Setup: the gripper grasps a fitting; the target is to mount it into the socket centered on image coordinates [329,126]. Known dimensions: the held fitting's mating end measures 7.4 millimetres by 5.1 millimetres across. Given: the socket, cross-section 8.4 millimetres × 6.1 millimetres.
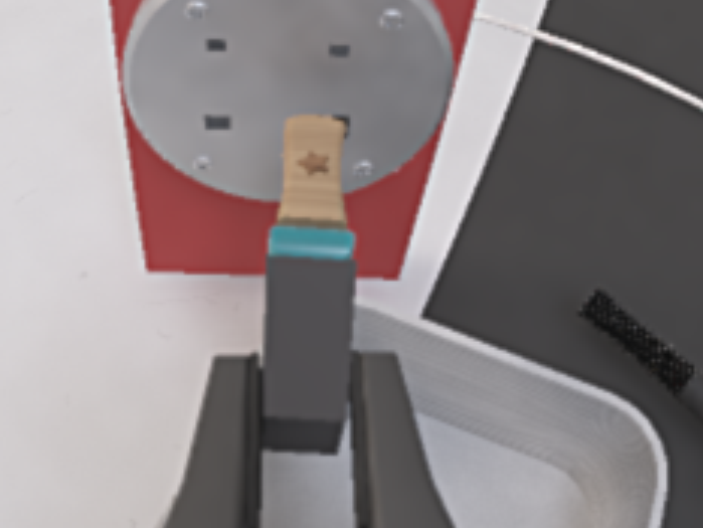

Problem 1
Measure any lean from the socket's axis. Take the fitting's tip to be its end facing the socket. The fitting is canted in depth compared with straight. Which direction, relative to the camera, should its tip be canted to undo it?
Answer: Toward the camera
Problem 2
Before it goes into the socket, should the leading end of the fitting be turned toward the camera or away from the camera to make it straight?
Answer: toward
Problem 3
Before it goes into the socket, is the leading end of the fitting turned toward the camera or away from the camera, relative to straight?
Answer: away
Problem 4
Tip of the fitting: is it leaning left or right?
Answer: Right.
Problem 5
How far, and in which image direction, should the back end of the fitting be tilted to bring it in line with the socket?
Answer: 3° to the right
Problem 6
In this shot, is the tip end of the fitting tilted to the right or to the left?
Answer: It's tilted to the right.
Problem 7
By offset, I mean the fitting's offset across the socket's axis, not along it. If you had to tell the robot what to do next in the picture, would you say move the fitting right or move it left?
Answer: I'd say move it right.
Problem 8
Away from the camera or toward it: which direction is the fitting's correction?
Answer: Away from the camera.
